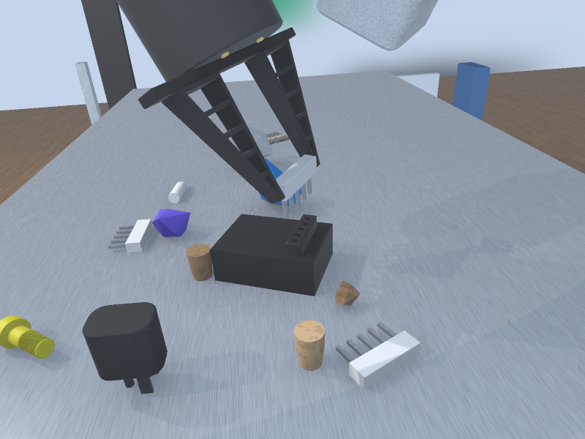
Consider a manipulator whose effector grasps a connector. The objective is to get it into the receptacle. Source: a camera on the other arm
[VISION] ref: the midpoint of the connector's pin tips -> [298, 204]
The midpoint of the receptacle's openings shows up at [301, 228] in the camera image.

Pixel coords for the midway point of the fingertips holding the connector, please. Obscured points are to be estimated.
[297, 182]

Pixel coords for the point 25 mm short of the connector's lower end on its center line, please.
[295, 172]

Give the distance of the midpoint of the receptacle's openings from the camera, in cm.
29.7 cm

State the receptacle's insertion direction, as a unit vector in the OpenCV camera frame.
[0.05, 0.88, 0.47]

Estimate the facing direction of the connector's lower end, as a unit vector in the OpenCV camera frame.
[0.09, 0.81, 0.57]

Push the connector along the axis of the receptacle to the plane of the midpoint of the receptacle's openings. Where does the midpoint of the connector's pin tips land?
[299, 228]

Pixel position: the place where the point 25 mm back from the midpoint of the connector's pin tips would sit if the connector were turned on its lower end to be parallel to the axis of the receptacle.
[296, 170]

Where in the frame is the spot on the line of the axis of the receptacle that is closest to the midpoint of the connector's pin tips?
[300, 204]

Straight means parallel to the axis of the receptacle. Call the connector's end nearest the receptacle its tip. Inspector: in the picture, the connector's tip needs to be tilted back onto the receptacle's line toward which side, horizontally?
Left

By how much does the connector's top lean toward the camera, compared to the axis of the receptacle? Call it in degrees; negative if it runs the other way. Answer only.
6.7

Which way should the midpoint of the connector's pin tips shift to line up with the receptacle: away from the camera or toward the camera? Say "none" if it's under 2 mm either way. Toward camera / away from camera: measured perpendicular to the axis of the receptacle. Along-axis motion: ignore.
none

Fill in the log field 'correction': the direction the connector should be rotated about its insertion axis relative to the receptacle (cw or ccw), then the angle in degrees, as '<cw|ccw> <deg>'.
ccw 13.8

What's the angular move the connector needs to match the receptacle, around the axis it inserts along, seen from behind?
13.8 degrees counterclockwise
